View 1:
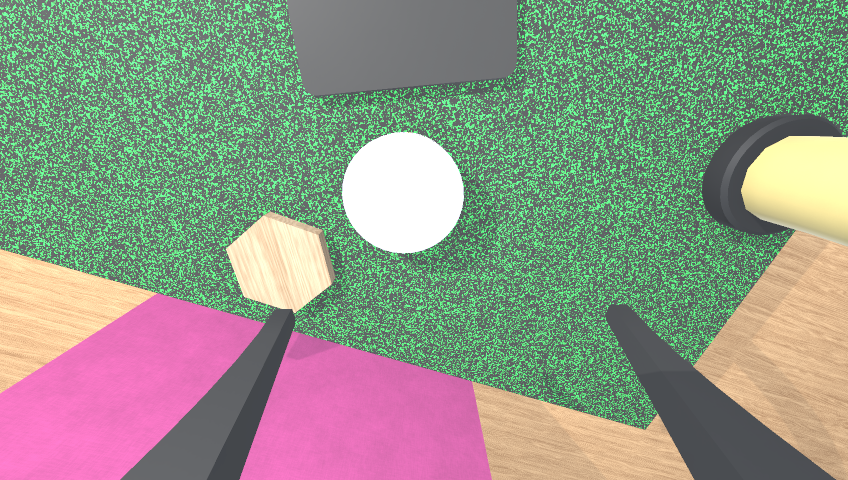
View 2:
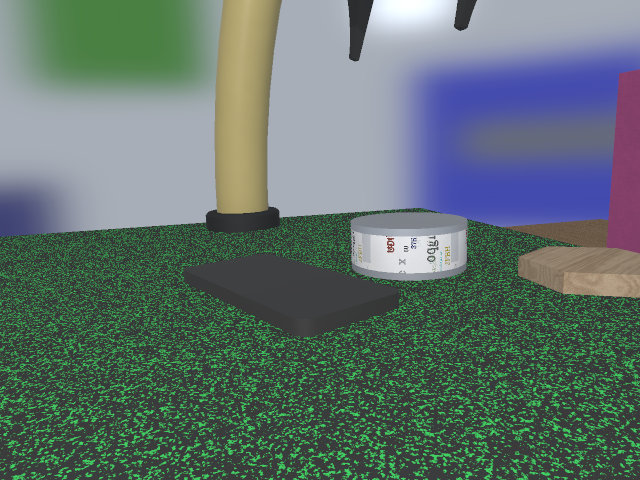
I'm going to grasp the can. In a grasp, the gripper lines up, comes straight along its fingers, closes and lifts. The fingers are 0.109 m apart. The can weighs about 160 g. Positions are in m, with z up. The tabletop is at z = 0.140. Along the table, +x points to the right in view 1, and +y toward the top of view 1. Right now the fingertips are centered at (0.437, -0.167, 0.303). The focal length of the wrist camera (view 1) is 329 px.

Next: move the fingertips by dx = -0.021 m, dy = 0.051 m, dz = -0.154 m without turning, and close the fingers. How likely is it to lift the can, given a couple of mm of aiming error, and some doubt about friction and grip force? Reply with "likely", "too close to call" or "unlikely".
unlikely
